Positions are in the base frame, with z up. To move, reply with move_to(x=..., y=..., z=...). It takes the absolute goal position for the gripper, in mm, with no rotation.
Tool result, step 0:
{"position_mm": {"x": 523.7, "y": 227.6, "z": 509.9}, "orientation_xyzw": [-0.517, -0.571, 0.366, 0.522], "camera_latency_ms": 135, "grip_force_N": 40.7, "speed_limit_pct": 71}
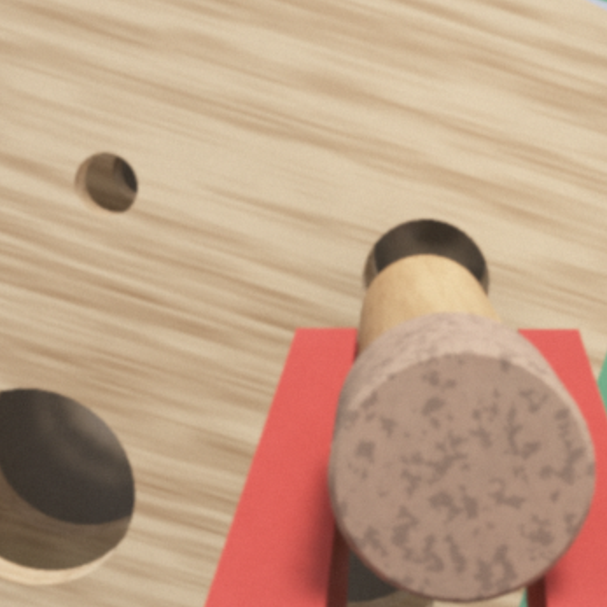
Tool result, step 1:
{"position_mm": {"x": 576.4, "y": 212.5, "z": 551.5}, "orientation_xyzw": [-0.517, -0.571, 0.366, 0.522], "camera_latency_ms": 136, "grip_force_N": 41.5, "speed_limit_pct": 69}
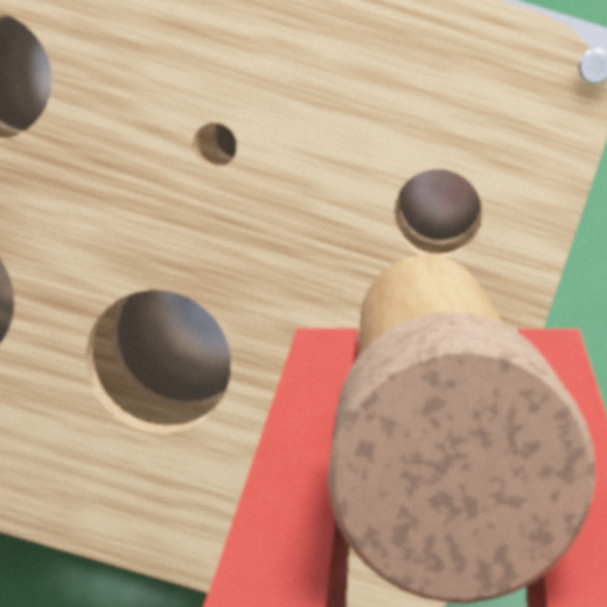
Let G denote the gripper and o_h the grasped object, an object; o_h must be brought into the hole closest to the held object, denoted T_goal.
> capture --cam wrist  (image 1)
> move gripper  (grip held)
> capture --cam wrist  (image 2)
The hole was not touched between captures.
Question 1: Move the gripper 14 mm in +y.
move_to(x=576.4, y=226.5, z=551.5)
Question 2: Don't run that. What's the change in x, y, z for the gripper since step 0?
{"x": 52.7, "y": -15.1, "z": 41.6}
